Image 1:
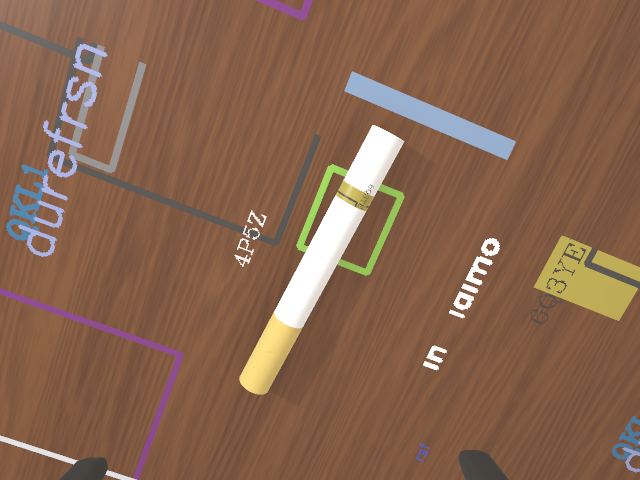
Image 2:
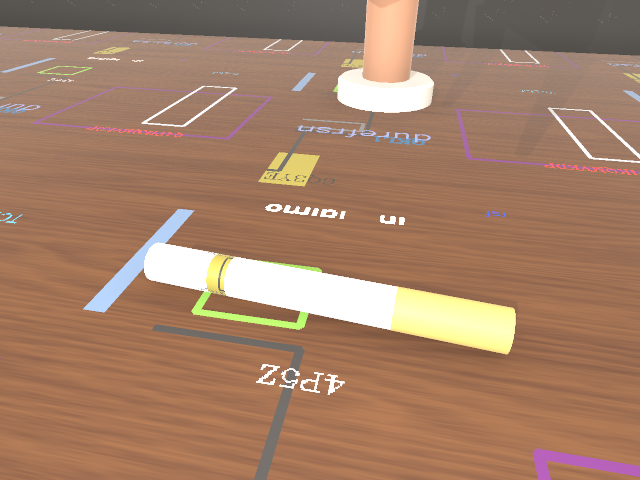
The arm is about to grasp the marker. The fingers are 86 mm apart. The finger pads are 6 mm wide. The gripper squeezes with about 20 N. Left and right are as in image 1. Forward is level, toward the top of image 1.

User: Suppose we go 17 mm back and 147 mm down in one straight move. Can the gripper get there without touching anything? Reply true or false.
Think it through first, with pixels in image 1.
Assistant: Path of the gripper's tip: [283, 461] to [303, 302]
Height above the table: 123 mm to -24 mm
After 124 mm, a finger hits the table at [388, 309].
Answer: false
